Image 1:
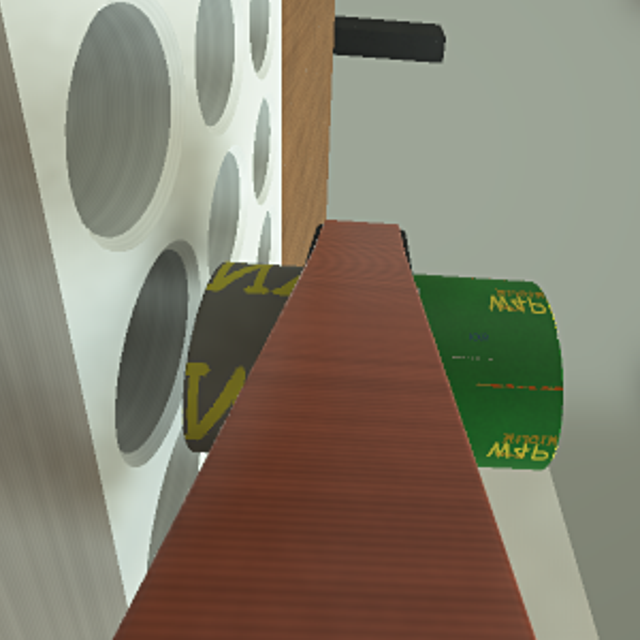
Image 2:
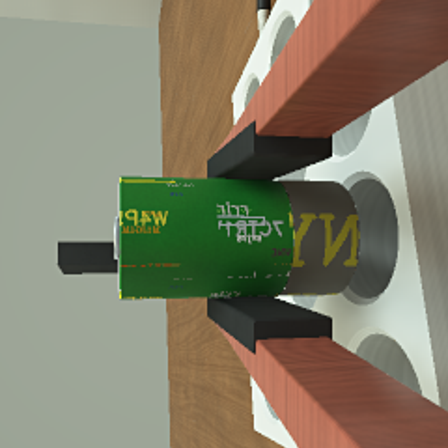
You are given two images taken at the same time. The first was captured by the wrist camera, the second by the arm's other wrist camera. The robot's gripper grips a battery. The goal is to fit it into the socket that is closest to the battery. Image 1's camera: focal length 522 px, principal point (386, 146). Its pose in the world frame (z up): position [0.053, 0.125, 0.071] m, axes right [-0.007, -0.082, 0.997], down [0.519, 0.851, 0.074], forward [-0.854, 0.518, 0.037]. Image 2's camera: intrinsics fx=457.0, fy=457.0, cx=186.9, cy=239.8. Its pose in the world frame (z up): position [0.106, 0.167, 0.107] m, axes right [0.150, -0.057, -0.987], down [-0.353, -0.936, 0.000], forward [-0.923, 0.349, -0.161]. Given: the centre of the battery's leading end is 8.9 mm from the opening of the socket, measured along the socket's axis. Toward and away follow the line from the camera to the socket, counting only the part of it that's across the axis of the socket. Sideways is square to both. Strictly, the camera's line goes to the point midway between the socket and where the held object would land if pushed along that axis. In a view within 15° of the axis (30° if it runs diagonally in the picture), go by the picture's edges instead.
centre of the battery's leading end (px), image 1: (212, 350)
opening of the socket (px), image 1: (166, 345)
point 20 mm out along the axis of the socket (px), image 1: (272, 351)
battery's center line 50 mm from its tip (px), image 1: (475, 366)
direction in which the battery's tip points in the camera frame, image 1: [-1.00, -0.07, -0.04]
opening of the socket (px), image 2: (357, 238)
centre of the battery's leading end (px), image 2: (330, 238)
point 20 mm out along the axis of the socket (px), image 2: (293, 238)
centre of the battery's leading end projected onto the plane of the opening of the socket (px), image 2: (359, 238)
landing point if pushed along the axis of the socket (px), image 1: (164, 348)
